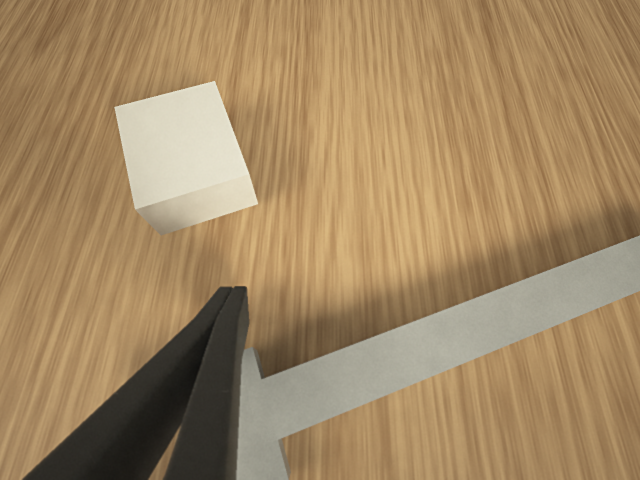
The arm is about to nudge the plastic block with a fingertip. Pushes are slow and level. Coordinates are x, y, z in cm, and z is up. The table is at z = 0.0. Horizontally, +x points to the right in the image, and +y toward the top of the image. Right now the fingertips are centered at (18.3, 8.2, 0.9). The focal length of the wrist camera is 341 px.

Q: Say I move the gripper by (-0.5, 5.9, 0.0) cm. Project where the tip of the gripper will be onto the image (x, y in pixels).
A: (237, 186)

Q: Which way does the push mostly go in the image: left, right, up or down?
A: up

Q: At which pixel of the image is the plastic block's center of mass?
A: (188, 156)

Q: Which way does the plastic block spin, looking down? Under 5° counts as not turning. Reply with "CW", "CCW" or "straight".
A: CCW

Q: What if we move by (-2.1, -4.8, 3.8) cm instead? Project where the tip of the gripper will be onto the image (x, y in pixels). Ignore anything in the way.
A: (104, 452)

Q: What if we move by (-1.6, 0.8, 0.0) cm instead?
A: (200, 286)
